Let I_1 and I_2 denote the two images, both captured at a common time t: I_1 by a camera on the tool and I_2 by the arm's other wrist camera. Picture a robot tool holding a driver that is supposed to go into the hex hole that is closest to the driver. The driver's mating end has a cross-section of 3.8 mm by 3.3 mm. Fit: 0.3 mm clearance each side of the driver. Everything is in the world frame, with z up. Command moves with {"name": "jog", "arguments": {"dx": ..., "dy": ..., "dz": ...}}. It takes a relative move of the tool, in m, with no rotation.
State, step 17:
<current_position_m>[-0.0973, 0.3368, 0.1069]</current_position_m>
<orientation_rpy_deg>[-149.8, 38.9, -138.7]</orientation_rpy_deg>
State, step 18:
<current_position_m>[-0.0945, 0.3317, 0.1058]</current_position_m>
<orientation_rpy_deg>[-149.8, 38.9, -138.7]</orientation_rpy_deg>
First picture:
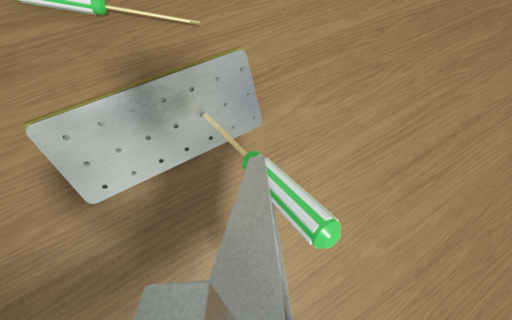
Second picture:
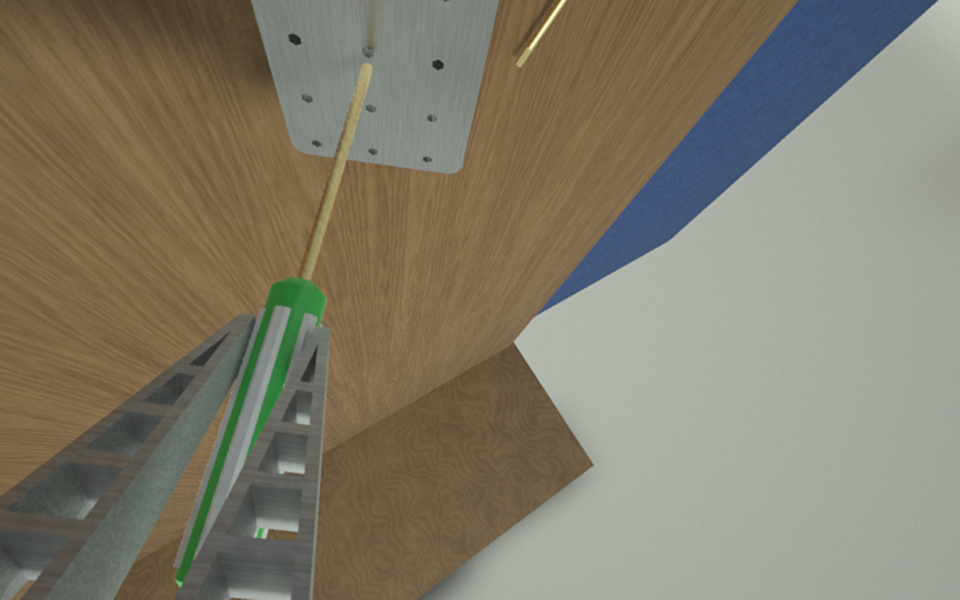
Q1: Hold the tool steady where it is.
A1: {"name": "jog", "arguments": {"dx": 0.0000, "dy": 0.0000, "dz": 0.0000}}

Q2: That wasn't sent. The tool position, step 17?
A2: [-0.0973, 0.3368, 0.1069]

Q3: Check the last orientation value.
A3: [-149.8, 38.9, -138.7]
